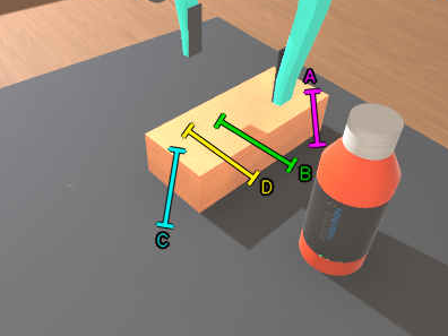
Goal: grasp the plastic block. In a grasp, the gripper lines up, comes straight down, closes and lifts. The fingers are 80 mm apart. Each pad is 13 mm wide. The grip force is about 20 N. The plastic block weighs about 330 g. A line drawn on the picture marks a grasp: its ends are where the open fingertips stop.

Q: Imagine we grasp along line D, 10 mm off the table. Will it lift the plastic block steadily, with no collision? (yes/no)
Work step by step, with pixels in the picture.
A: Open fingertips: [187, 130] and [253, 178]
Way in: clear.
The fingers overlap it by 29 mm from their tips.
Width at the pads: 62 mm
Once gripped, the pads press on it head-on.
Weight: about 330 g
Center of mass: [240, 132], 24 mm horizontally from the middle of where it's gripped
The pads can hold that.
Answer: yes
